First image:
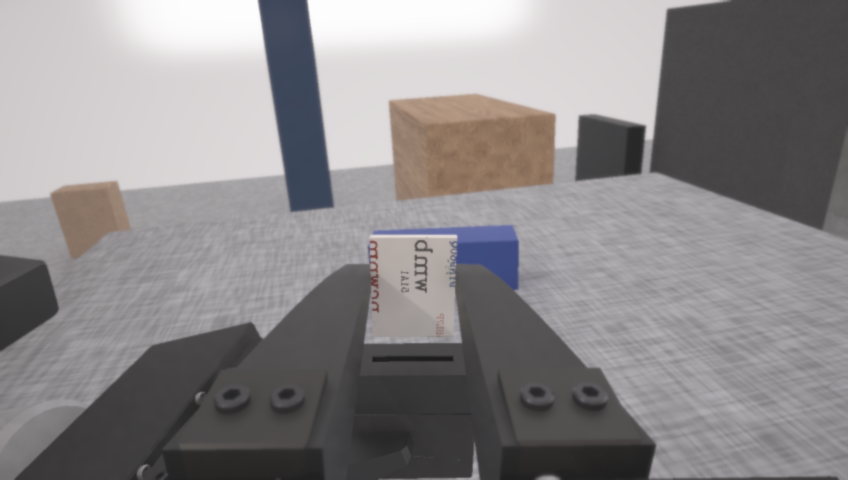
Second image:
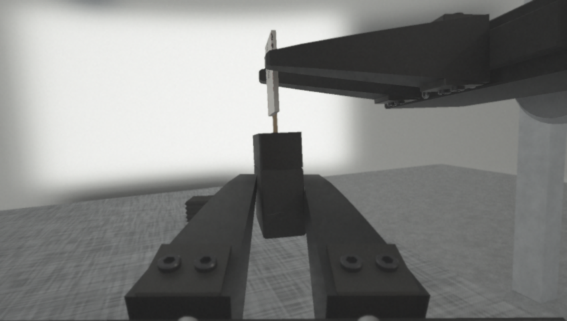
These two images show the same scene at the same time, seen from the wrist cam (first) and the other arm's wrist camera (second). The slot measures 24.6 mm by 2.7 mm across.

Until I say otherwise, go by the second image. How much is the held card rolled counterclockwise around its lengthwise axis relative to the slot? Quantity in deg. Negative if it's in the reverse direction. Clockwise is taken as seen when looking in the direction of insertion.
0

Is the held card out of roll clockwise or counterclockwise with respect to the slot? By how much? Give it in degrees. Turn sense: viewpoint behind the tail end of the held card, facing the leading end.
0°

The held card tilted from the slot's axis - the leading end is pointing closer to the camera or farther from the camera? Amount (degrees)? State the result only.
0°

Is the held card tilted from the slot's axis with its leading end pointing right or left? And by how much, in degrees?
0°
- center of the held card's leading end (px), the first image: [413, 335]
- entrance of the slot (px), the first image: [413, 358]
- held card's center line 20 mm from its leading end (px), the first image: [413, 275]
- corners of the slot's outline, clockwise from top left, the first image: [373, 356], [452, 355], [453, 360], [372, 361]
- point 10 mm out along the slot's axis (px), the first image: [413, 330]
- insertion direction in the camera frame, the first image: [-0.01, 0.93, 0.36]
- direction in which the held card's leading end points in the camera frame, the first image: [-0.01, 0.93, 0.36]
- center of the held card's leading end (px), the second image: [273, 114]
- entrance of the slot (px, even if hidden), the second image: [274, 133]
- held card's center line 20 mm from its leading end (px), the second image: [271, 67]
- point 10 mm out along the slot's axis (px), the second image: [273, 110]
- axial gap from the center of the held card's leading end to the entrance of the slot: 8.2 mm
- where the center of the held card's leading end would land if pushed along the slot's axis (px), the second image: [274, 133]
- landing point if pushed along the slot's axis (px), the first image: [413, 358]

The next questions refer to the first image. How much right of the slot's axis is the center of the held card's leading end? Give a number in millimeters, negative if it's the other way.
0.0
